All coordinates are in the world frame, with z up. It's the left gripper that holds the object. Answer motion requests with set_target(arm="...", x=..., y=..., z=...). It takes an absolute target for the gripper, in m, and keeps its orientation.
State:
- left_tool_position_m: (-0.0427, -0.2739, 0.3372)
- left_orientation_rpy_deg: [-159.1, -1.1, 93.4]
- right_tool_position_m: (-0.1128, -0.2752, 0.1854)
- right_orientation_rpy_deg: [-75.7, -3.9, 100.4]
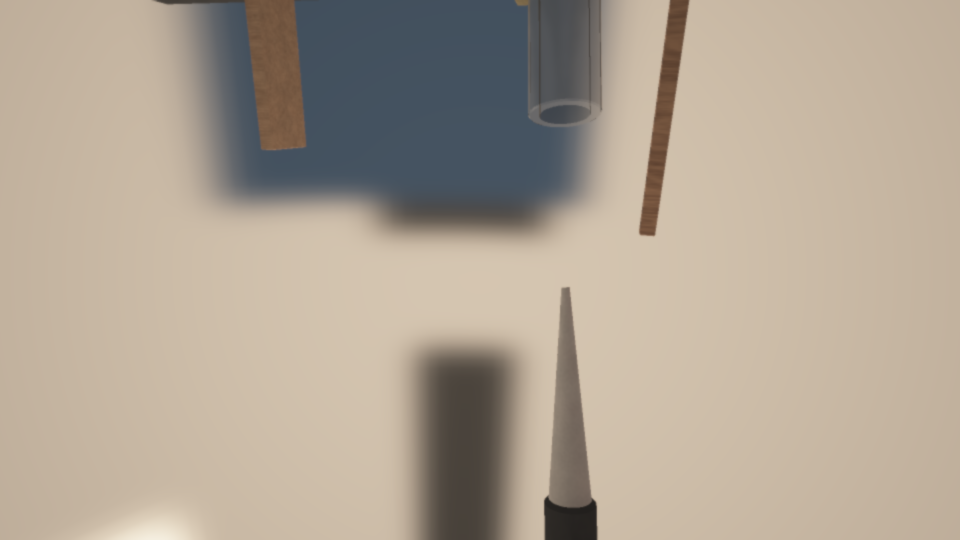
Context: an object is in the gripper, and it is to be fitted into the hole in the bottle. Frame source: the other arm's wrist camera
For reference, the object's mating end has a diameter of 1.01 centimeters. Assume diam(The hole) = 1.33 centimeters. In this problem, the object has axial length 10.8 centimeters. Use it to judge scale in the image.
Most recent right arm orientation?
[-75.7, -3.9, 100.4]
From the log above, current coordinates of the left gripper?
(-0.0427, -0.2739, 0.3372)
